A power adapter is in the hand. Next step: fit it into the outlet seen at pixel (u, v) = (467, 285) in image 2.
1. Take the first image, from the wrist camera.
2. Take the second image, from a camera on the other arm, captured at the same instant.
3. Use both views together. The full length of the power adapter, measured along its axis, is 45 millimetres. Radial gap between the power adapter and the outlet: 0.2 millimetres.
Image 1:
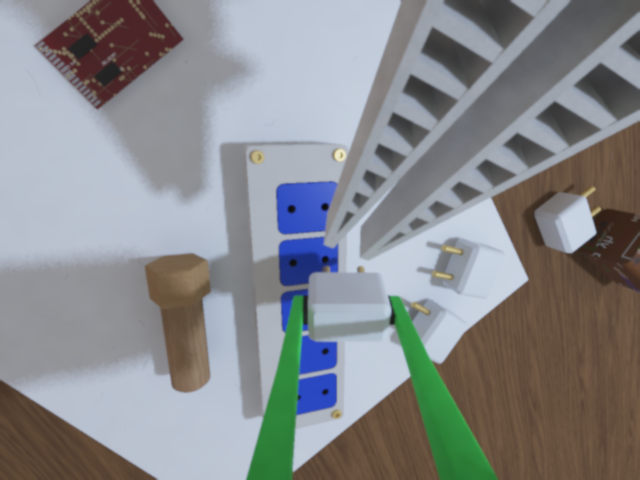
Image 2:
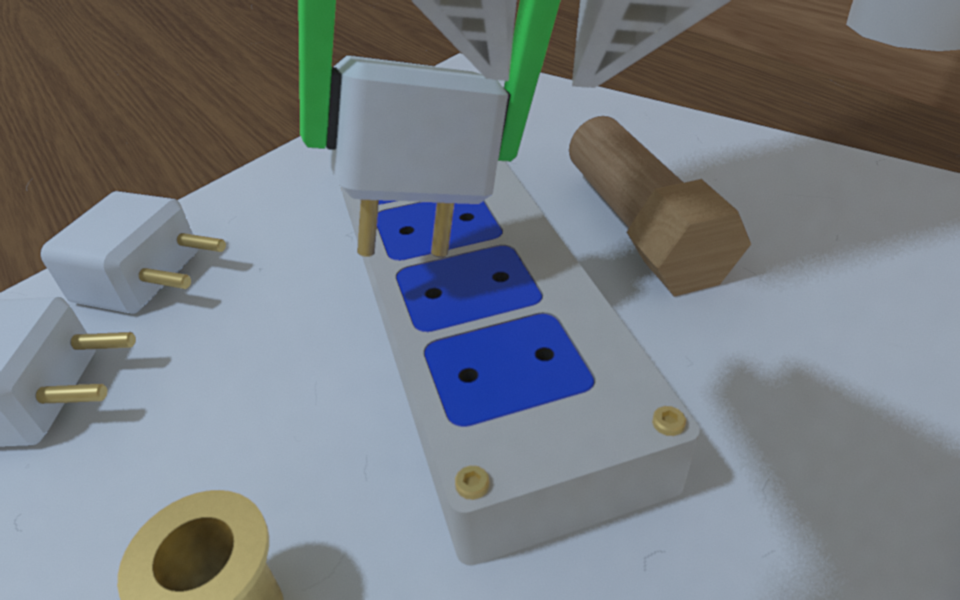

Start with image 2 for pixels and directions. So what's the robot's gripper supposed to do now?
Tilt the power adapter's back end 13° left and 17° to the near side, pivoting on its tip. Shift the power adapter 15.6 mm right and 2.1 mm to the far side. Then guide it straight in.
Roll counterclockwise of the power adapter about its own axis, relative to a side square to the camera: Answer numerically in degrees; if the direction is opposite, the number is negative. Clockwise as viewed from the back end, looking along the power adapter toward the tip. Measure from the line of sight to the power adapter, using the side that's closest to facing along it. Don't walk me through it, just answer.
+16
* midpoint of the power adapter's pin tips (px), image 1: (343, 268)
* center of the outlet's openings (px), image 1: (309, 261)
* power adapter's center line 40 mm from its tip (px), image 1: (348, 319)
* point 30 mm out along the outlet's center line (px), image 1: (324, 281)
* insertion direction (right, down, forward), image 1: [-0.28, -0.28, 0.92]
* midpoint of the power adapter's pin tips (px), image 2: (403, 254)
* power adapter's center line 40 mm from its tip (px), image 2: (419, 89)
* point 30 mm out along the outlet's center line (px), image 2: (459, 188)
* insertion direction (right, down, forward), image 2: [0.04, 0.75, 0.66]
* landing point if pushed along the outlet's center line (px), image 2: (409, 296)
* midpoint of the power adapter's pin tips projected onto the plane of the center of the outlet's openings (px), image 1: (335, 259)
